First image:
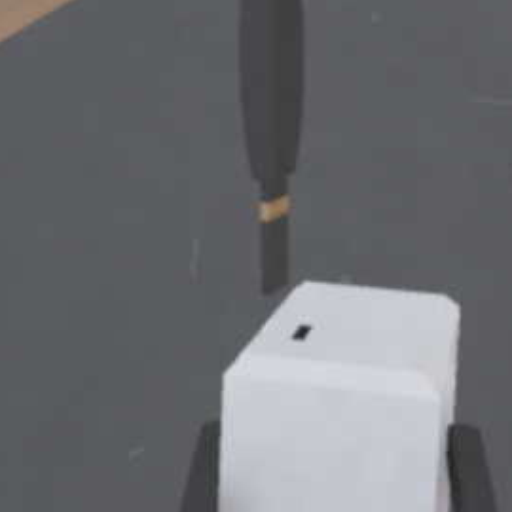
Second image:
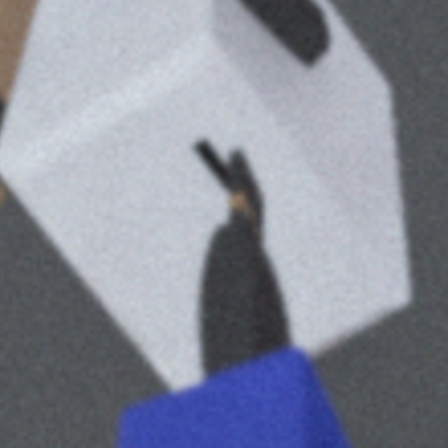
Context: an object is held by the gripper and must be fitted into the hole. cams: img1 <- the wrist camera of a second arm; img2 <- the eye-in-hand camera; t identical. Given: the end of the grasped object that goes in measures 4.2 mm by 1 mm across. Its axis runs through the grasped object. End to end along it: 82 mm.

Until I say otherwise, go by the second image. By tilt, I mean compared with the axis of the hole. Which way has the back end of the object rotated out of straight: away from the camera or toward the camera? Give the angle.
Toward the camera, 2.9°
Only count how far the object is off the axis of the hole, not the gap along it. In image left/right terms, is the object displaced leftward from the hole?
No
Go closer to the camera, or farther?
Farther.
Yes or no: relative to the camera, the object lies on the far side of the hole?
No
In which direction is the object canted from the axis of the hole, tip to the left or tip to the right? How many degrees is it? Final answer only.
Left, 1.3°
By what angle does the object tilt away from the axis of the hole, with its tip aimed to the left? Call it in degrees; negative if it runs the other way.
1.3
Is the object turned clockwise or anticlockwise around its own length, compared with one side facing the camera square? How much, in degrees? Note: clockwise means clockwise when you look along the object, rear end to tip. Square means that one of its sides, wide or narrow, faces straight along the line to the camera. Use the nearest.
Anticlockwise, 22.1°
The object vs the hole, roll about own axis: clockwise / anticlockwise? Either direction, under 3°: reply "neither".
Clockwise
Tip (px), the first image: (275, 289)
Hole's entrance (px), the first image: (302, 332)
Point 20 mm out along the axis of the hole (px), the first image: (310, 136)
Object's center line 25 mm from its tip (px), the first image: (272, 42)
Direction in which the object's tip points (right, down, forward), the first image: [0.01, 1.00, 0.08]
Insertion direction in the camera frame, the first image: [-0.05, 1.00, 0.06]
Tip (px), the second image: (246, 172)
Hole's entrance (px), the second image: (215, 164)
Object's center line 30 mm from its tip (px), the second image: (248, 401)
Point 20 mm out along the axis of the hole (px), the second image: (204, 312)
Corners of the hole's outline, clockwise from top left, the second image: (191, 146), (205, 138), (238, 182), (225, 190)
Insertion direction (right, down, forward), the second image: [0.01, -0.33, 0.94]
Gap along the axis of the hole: 4.2 mm
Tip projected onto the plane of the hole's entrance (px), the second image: (247, 144)
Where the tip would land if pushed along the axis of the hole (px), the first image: (273, 329)
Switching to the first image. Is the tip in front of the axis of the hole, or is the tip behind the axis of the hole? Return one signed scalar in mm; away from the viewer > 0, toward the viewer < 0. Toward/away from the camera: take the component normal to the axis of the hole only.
0.7
